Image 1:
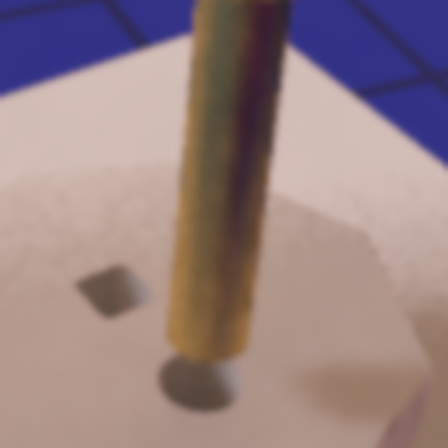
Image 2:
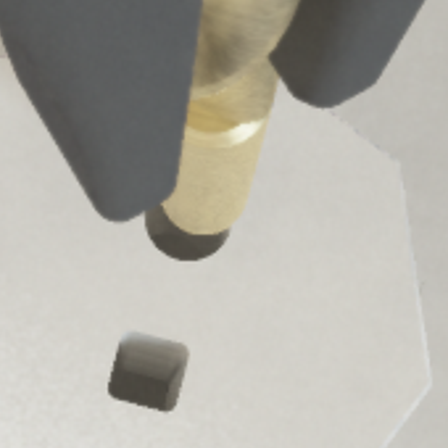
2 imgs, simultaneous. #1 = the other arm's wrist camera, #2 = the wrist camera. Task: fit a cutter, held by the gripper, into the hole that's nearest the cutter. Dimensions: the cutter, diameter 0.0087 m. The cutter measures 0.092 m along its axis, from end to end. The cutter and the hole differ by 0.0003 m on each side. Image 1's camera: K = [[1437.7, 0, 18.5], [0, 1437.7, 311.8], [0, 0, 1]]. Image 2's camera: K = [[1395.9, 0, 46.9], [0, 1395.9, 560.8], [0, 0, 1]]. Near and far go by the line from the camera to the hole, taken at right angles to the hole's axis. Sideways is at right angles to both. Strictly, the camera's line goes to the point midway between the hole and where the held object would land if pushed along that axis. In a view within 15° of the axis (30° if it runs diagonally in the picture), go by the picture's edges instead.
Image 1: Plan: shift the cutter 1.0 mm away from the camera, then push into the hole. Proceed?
Not yet. Tilt the cutter's rear end 2° right and 8° toward the camera, pivoting on its bottom. Then make that move, and slide it straight in.
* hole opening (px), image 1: [200, 381]
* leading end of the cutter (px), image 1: [206, 343]
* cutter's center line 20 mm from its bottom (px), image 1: [224, 178]
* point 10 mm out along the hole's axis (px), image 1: [210, 315]
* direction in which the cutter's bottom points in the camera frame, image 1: [-0.01, 0.82, 0.57]
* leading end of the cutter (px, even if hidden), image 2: [204, 192]
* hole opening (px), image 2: [188, 217]
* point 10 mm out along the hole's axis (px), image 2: [199, 188]
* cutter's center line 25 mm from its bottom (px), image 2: [209, 135]
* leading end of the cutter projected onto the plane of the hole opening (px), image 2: [196, 211]
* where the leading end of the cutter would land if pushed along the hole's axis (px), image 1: [199, 388]
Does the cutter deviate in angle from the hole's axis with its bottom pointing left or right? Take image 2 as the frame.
right
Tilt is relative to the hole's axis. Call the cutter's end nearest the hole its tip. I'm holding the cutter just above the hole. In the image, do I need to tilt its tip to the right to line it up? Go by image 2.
No
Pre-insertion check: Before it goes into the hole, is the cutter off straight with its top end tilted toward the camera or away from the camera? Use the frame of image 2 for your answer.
Its top end is tilted 8° toward the camera.
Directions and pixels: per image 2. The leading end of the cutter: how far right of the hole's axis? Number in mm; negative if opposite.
0.6
